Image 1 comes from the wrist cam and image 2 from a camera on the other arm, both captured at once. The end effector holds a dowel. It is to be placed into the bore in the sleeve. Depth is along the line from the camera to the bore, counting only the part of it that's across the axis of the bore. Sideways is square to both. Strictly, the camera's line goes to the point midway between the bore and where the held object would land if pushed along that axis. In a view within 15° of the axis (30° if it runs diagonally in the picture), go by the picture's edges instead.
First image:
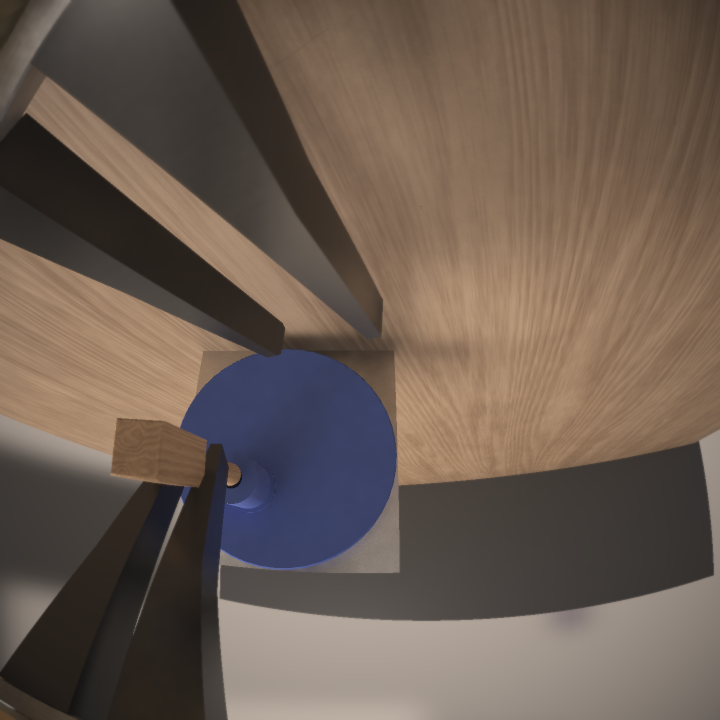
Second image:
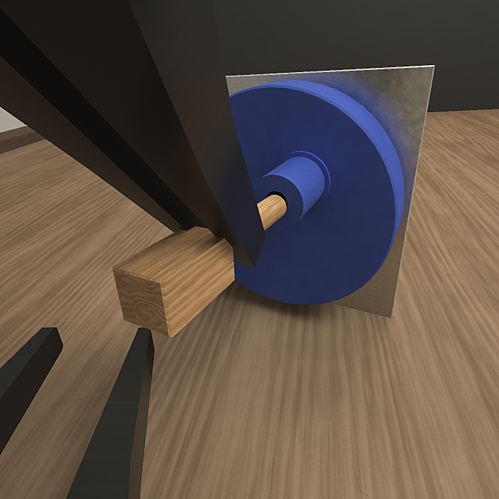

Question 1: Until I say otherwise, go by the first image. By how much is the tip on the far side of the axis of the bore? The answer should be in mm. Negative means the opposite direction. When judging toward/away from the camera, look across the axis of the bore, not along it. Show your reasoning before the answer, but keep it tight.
The first image: tip at (230,474), bore at (231,477)
The second image: tip at (276,206), bore at (276,202)
Let g be the gap along the axis, d the offset away from the first image's camera, and s the offset downward in the first image
s ≈ -0.9 mm
In the first image it looks 0.7 mm out along the axis: 0.34 g + 0.94 d + 0.01 s = 0.7
In the second image it looks 0.8 mm out along the axis: 0.54 g - 0.35 d - 0.76 s = 0.8
Solving: g = 0.6 mm, d = 0.5 mm
Final answer: 0.5
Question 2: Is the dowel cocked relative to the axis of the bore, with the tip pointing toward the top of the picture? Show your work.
Tip at (230,474)
50 mm back along its center line: (177,460)
If it were straight, that would be at (179,447)
The difference has a component of 13.0 px toward the bottom of the picture
At about 3.32 px/mm, that's 13.0 / 3.32 = 3.9 mm
Its tail end leans asin(3.9 / 50) = 4° that way, so its tip points toward the top of the picture
Final answer: yes
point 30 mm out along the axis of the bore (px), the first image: (204,463)
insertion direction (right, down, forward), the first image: [0.00, 0.42, 0.91]
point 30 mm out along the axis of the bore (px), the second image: (237,236)
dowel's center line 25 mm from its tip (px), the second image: (245,227)
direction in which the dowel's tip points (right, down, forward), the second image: [0.47, -0.39, 0.79]
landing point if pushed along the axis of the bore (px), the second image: (276,205)
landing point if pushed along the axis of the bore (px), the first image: (230,474)
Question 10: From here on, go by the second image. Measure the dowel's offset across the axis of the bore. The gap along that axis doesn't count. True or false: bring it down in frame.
False
